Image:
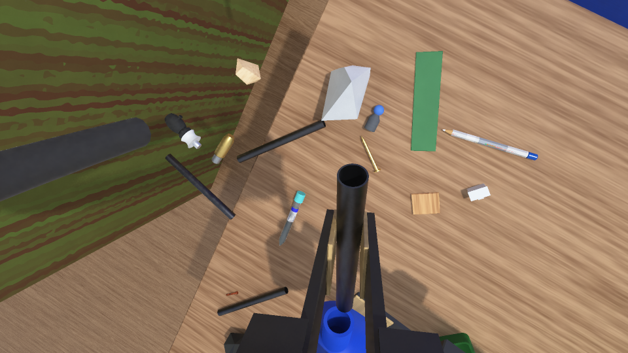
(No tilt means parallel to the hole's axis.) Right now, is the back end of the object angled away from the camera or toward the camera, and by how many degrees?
Toward the camera, 5 degrees

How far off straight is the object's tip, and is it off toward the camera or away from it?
5°, away from the camera

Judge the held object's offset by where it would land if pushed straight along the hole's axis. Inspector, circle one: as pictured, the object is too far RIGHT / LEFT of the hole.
Right

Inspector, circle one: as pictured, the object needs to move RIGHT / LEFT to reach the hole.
Left

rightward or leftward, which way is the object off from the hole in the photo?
rightward

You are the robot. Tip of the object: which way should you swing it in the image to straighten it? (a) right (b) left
b

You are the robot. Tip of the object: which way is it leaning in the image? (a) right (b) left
a

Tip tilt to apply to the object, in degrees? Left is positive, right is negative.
+3°

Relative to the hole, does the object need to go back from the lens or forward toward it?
Forward toward the lens, 6.9 mm.

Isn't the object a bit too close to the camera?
No

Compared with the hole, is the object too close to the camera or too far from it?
Too far
